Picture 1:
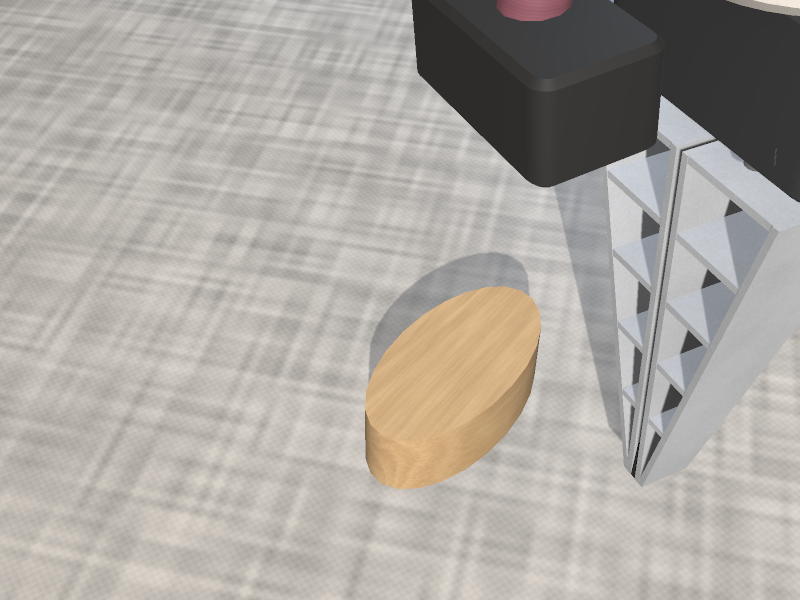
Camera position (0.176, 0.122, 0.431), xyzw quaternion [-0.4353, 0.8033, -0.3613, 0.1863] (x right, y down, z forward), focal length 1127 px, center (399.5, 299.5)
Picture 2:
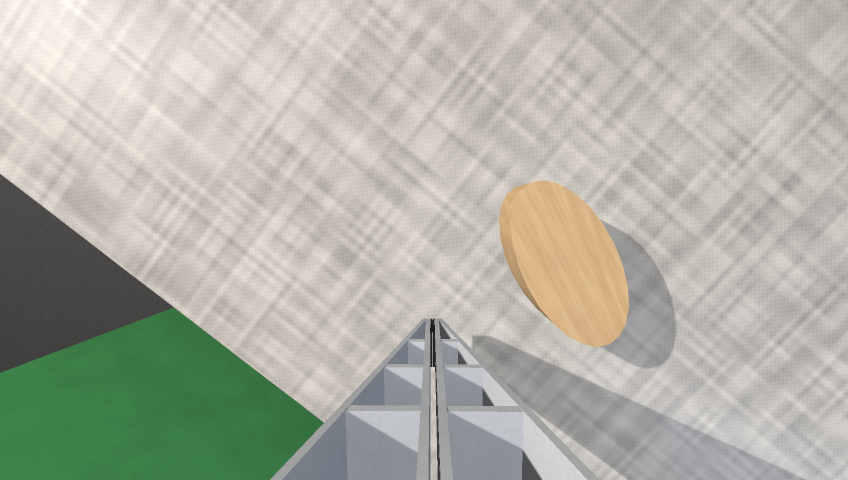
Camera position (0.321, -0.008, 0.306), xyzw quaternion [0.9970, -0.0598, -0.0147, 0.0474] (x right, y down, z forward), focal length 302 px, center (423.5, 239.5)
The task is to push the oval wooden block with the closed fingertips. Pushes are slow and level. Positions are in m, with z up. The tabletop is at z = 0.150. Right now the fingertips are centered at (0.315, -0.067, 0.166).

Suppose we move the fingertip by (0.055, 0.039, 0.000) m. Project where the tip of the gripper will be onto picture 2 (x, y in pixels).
(540, 243)

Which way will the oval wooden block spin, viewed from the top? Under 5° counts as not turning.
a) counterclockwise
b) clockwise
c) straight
b

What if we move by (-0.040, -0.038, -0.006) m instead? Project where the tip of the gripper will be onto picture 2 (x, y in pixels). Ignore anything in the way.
(365, 409)

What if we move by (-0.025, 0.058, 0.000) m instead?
(365, 222)

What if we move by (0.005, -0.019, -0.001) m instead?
(446, 371)
